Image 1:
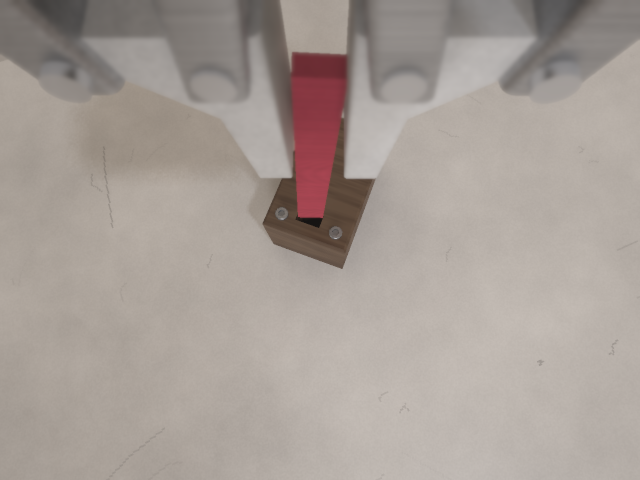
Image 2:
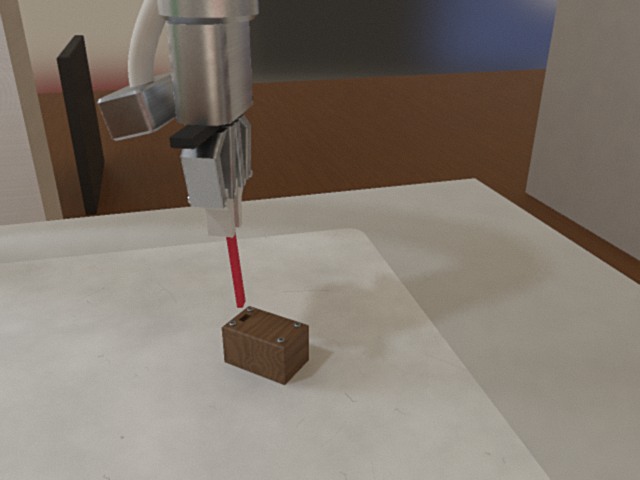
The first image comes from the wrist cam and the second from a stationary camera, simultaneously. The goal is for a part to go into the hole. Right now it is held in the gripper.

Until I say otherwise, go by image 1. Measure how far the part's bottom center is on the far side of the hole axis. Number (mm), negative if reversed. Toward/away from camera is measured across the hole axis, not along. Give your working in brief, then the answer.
Image 1: bottom at (310, 211), hole at (309, 217)
Image 2: bottom at (241, 304), hole at (244, 317)
Let g be the gap along the axis, d the offset away from image 1's camera, and s the offset to the right in image 1
s ≈ 0.7 mm
In image 1 it looks 1.9 mm out along the axis: 0.32 g + 0.95 d - 0.01 s = 1.9
In image 2 it looks 9.1 mm out along the axis: 0.84 g - 0.08 d - 0.54 s = 9.1
Solving: g = 11.1 mm, d = -1.7 mm
Answer: -1.7

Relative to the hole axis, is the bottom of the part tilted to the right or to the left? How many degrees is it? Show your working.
Bottom at (310, 211)
50 mm back along its center line: (315, 142)
If it were straight, that would be at (298, 130)
The difference has a component of 14.6 px to the right
At about 4.96 px/mm, that's 14.6 / 4.96 = 2.9 mm
Its top leans asin(2.9 / 50) = 3° that way, so its bottom points to the left
Answer: 3° left

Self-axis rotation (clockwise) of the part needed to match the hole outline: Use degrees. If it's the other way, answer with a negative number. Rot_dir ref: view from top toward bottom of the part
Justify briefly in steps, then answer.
Across its bottom, its midline runs from (298, 211) to (322, 211)
Matched to the hole, that would run from (299, 207) to (322, 216)
So it's rolled about 20° anticlockwise
Answer: 20

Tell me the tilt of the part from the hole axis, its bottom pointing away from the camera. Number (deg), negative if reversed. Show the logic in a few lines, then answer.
If it were straight, the part would be seen about 19° from end-on
It's seen about 16° from end-on
Its top leans 19 - 16 = 3° nearer to the camera, so its bottom points further from the camera
Answer: 3
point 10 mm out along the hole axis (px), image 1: (308, 208)
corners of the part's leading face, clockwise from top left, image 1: (298, 205), (323, 206), (322, 217), (298, 217)
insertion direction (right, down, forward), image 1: [0.01, 0.25, 0.97]
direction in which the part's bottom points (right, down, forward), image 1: [-0.06, 0.20, 0.98]
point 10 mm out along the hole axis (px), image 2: (244, 305)
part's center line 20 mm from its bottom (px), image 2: (237, 279)
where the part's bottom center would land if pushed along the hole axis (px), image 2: (242, 318)
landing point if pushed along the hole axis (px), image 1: (312, 221)
